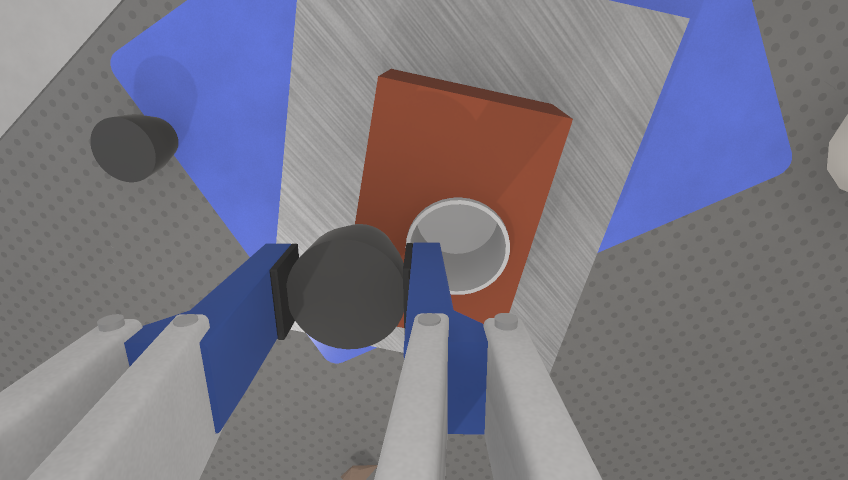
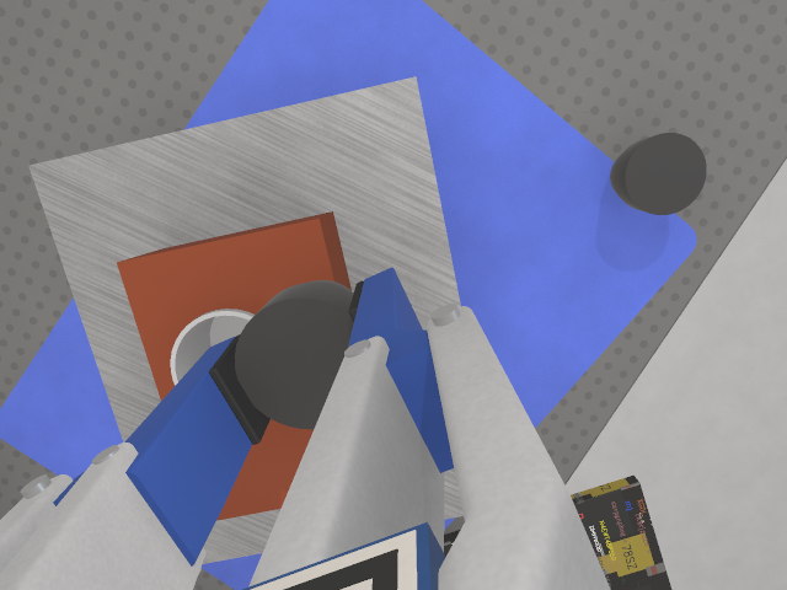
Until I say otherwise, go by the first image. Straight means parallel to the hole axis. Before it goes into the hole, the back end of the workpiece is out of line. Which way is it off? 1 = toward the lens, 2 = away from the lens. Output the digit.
1
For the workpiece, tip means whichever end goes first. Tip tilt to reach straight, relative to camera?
5.7° toward the camera.
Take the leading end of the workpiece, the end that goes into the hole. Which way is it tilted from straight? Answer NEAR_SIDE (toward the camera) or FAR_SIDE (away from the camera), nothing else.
FAR_SIDE
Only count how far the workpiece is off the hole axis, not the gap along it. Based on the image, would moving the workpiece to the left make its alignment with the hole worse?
Yes
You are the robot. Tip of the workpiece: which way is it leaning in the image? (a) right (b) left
b
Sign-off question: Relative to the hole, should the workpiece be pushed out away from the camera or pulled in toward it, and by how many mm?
In toward the camera, 9 mm
